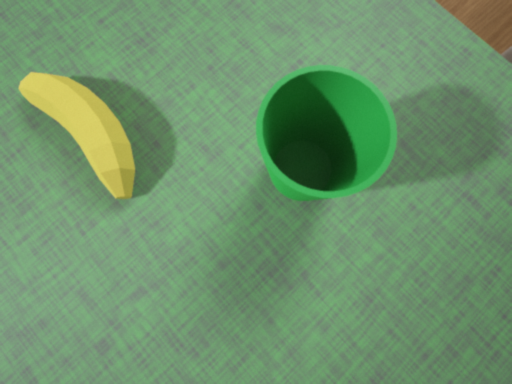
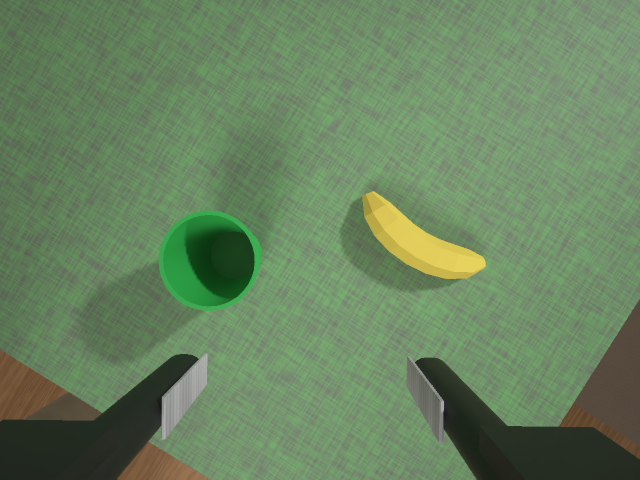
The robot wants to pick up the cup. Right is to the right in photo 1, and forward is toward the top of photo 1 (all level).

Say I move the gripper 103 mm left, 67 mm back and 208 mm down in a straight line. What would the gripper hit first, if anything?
Nothing
